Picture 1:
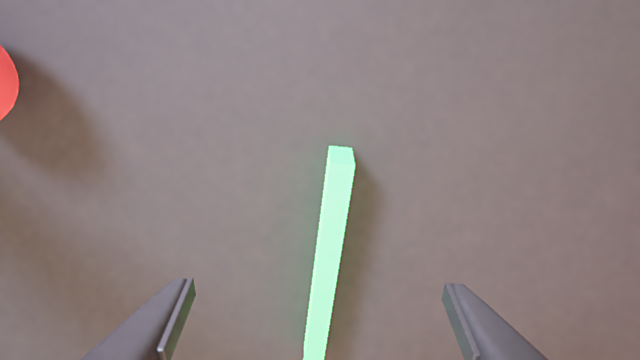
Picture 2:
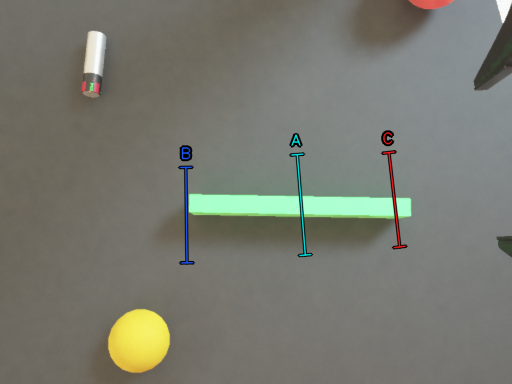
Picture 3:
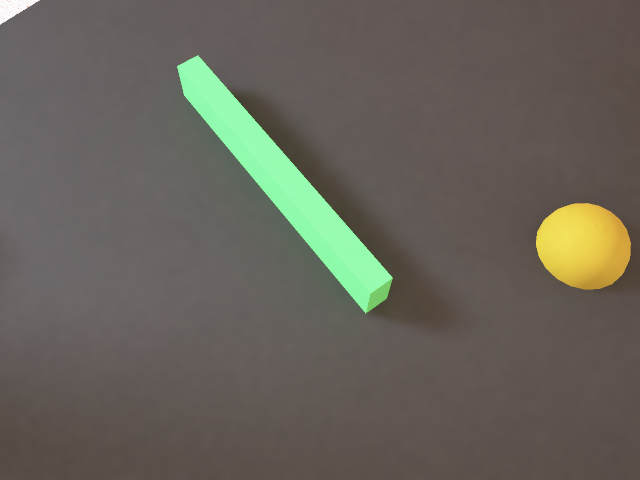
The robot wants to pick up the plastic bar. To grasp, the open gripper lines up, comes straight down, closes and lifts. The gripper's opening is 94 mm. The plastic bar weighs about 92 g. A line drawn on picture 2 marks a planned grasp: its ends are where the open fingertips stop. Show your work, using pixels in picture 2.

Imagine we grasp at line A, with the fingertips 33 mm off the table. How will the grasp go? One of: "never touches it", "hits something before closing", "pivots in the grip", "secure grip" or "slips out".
Open fingertips: [297, 154] and [305, 255]
Way in: clear.
Between the pads: nothing. They close 3 mm short of it.
Answer: never touches it
